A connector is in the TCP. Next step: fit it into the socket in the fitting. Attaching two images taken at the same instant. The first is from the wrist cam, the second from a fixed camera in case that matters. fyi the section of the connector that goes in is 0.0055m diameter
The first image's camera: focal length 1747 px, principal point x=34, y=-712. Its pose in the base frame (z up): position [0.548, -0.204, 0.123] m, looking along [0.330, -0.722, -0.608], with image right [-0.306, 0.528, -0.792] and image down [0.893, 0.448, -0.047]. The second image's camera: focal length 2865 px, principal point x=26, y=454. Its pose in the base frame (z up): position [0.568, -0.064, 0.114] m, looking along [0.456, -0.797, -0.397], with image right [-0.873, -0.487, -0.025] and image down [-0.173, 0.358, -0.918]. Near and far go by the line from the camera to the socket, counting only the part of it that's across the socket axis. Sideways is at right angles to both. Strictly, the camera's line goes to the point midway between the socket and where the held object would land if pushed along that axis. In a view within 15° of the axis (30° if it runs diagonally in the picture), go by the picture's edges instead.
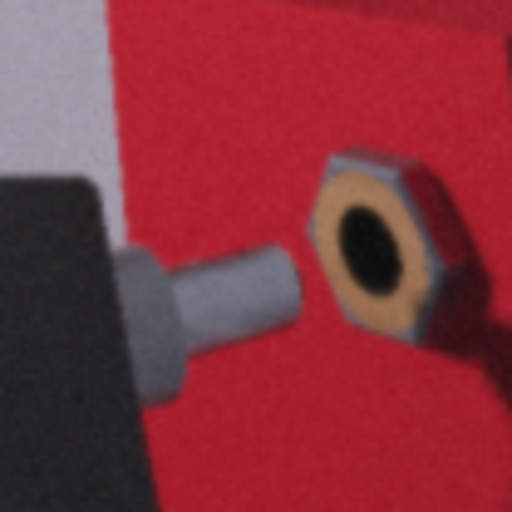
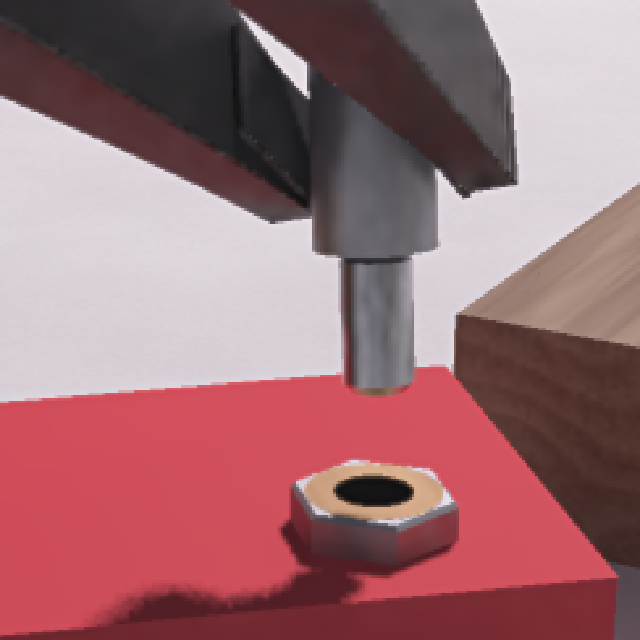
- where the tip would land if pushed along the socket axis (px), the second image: x=376, y=491
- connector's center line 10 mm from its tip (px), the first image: x=163, y=318
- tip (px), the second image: x=379, y=391
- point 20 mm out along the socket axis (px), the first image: x=161, y=339
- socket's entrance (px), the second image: x=374, y=491
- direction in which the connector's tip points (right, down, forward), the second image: [0.05, 0.98, 0.21]
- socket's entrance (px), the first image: x=369, y=250
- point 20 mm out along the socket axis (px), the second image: x=380, y=246
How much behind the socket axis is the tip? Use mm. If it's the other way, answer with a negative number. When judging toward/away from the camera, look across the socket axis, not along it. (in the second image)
0.1
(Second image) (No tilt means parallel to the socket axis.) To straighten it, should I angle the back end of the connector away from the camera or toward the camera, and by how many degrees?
Toward the camera, 11 degrees
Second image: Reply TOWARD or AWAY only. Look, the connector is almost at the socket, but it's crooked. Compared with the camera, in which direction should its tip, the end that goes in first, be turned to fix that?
AWAY
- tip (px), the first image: x=287, y=281
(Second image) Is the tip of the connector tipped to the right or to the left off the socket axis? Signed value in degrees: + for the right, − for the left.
3
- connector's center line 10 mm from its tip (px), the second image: x=375, y=261
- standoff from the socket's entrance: 8.3 mm
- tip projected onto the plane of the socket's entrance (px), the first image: x=369, y=247
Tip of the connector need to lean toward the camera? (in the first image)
No
